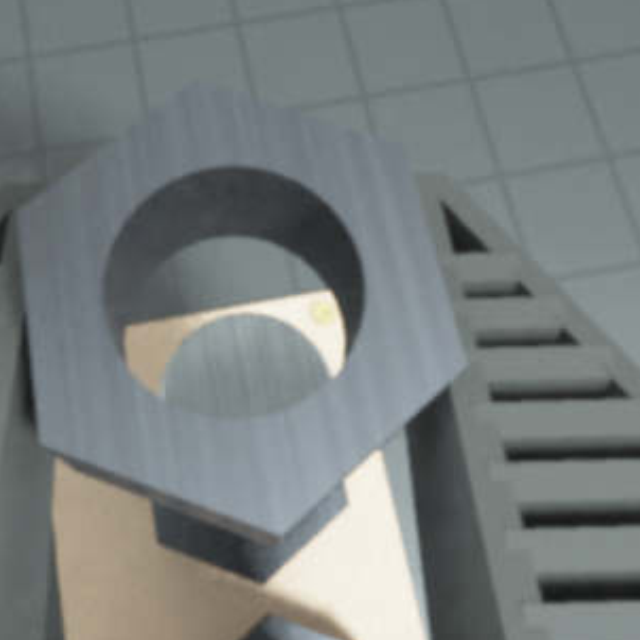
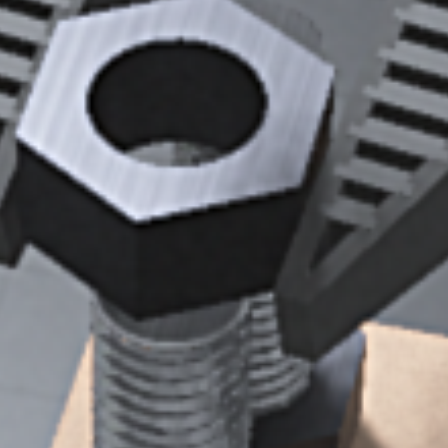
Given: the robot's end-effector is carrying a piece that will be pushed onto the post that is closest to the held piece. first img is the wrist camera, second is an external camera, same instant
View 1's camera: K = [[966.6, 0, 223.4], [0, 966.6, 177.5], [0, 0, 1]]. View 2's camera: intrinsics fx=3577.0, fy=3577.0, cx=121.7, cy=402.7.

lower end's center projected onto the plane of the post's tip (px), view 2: (175, 301)
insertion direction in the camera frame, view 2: [0.01, 0.64, 0.76]
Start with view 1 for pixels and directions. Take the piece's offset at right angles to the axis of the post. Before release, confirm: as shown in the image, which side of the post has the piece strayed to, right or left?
Left
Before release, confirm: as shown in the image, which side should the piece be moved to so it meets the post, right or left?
Right
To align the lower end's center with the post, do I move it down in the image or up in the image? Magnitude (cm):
0.27 cm down
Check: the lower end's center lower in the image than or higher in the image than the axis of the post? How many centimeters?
0.27 cm higher
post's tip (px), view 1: (248, 396)
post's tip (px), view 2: (171, 285)
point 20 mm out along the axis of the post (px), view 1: (250, 362)
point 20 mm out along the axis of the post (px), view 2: (171, 188)
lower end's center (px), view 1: (234, 339)
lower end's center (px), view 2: (176, 206)
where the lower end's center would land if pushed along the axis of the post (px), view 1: (234, 376)
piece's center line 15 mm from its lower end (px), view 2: (176, 130)
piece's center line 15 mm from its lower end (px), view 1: (233, 302)
